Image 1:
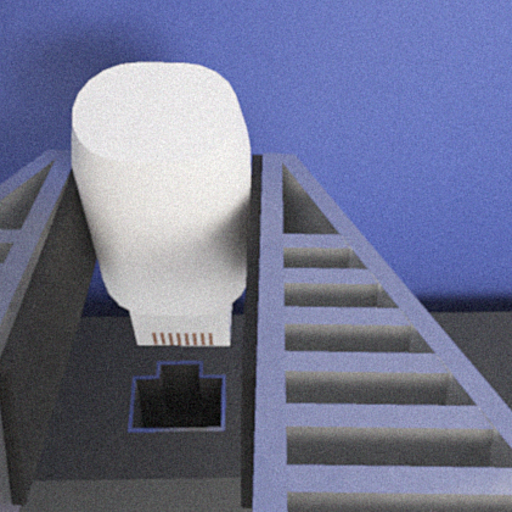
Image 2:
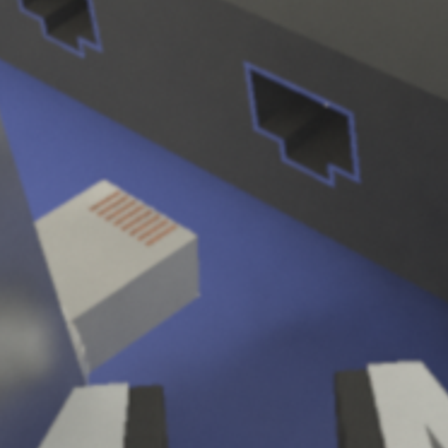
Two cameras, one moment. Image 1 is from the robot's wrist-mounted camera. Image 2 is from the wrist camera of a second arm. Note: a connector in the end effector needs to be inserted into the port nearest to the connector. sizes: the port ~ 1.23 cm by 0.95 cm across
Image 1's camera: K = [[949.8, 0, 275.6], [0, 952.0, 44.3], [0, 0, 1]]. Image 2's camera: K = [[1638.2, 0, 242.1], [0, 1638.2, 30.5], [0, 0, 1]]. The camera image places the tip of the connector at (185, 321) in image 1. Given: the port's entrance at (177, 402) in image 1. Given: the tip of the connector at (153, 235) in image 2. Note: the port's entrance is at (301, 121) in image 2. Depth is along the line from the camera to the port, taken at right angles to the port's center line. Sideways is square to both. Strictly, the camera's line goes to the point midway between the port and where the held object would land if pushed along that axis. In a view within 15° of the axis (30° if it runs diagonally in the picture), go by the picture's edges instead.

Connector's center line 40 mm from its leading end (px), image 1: (160, 142)
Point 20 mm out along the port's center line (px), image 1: (169, 325)
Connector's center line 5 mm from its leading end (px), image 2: (111, 263)
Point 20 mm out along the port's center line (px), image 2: (146, 242)
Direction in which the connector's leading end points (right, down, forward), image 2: [0.68, -0.39, 0.62]
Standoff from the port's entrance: 17.9 mm
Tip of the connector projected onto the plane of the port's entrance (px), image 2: (289, 129)
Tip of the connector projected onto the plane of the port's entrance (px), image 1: (191, 390)
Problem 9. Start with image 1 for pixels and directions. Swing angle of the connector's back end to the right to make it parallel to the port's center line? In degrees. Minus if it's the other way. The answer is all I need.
2
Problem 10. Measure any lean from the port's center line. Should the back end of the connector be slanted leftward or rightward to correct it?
It should be slanted rightward.
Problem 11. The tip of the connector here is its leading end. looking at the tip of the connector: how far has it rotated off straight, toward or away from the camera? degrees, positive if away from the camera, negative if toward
+7°
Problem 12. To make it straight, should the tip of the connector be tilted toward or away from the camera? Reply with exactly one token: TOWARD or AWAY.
TOWARD
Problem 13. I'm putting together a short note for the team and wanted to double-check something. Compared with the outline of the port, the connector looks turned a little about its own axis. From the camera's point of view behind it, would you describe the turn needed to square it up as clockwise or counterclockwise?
Counterclockwise
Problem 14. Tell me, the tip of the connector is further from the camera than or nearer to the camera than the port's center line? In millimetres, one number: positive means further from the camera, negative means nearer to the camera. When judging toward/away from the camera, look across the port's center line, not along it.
1.6
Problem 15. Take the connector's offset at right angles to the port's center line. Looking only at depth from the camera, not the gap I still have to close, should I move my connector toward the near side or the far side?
Toward the near side.
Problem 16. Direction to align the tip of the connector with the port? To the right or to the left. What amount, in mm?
Left, 2.1 mm
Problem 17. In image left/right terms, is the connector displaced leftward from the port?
No
